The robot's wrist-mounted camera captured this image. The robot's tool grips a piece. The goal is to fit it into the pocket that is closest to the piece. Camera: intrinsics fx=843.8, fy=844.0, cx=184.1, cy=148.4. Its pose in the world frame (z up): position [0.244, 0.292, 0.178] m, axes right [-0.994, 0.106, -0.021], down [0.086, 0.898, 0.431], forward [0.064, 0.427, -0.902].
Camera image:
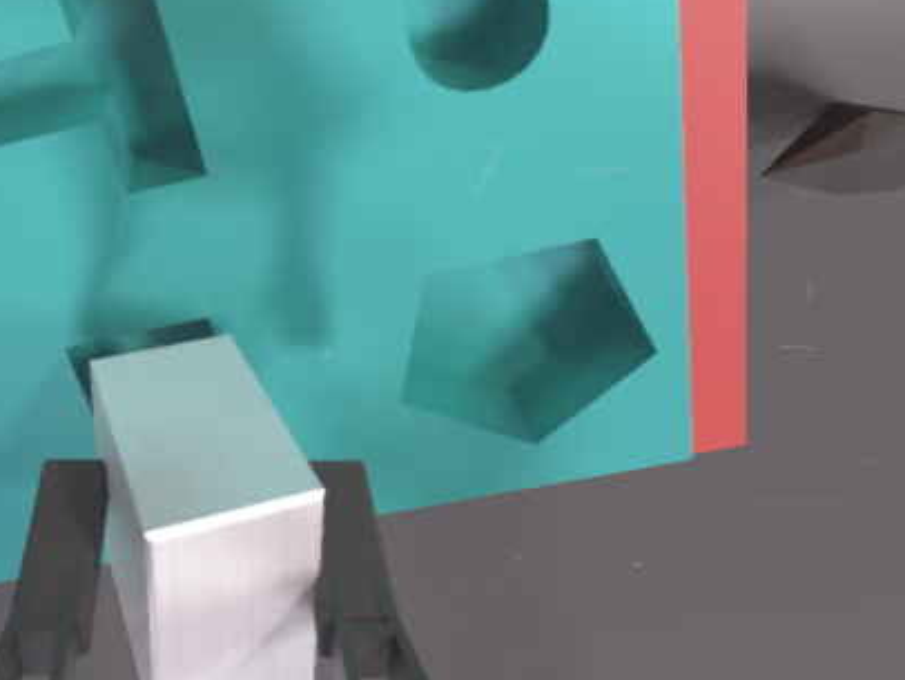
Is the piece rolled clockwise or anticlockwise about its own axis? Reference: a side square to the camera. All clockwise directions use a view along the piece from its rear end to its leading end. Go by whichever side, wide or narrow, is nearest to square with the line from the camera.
clockwise
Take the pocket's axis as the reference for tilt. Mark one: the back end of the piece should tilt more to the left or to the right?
left
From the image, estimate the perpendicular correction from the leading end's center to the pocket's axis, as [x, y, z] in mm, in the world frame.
[-0.3, 1.9, 0.0]
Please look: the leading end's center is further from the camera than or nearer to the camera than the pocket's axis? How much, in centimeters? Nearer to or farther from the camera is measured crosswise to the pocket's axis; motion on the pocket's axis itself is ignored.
nearer, 0.2 cm
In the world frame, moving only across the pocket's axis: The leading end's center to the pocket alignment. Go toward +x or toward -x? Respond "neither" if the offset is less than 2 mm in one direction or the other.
neither
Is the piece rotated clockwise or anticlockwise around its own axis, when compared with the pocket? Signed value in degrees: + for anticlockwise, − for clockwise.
-15
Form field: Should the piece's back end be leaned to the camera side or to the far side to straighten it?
The back end should be leaned 5° to the far side.
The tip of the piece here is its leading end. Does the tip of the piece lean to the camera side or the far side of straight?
It leans to the far side, by 5°.
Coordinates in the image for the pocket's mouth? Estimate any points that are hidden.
(167, 417)
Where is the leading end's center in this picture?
(163, 435)
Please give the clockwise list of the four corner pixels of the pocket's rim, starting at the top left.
(64, 348), (208, 317), (262, 481), (131, 505)
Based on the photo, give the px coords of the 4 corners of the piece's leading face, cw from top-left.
(93, 361), (224, 336), (224, 499), (105, 528)
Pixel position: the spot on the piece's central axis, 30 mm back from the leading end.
(215, 565)
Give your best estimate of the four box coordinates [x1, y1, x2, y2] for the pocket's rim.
[64, 317, 262, 505]
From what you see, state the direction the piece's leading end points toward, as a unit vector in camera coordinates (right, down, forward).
[-0.28, -0.35, 0.89]
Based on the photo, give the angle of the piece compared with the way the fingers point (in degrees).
18°
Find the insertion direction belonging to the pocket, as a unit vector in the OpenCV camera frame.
[0.02, -0.43, 0.90]
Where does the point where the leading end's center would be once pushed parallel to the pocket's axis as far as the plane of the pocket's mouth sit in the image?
(164, 409)
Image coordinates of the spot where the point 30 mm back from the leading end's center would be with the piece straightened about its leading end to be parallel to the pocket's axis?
(154, 583)
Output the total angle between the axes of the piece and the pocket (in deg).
18°
